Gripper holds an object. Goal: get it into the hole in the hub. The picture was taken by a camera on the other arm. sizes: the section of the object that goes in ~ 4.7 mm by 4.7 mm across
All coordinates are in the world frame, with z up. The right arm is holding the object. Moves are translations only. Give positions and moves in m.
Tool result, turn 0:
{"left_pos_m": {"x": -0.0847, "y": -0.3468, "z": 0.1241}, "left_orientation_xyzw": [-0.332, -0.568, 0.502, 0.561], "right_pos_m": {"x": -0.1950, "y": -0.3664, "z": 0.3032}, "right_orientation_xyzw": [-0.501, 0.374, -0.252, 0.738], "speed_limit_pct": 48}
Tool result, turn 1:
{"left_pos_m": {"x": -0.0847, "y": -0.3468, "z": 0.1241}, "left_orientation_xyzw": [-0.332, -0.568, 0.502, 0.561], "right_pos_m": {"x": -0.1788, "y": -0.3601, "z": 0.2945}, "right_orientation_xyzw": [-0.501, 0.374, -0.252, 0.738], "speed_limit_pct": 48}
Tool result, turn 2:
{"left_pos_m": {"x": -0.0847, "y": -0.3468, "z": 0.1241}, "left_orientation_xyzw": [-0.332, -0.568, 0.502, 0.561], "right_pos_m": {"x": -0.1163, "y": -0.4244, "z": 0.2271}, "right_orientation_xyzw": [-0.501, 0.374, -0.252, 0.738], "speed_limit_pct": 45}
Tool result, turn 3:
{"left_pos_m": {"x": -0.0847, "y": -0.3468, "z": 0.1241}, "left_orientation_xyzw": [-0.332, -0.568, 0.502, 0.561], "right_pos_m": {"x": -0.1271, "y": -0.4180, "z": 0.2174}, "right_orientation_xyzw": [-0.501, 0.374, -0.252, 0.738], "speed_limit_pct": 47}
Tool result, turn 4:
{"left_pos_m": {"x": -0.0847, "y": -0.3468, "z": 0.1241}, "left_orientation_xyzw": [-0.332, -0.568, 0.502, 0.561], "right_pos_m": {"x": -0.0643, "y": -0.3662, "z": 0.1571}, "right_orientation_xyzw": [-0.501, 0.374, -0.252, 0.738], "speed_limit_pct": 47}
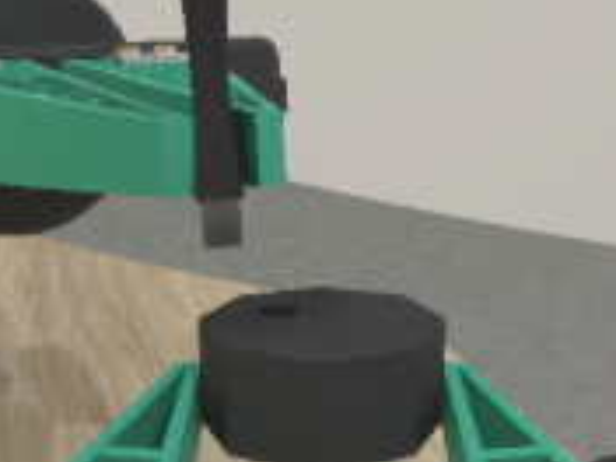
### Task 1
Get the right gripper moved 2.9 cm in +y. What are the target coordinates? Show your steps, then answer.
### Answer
Now at {"x": -0.0643, "y": -0.3662, "z": 0.1571}
Move by {"x": 0.0000, "y": 0.0290, "z": 0.0000}
x: -0.0643 + 0.0000 = -0.0643
y: -0.3662 + 0.0290 = -0.3372
z: 0.1571 + 0.0000 = 0.1571
=> {"x": -0.0643, "y": -0.3372, "z": 0.1571}

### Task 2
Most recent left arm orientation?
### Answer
[-0.332, -0.568, 0.502, 0.561]
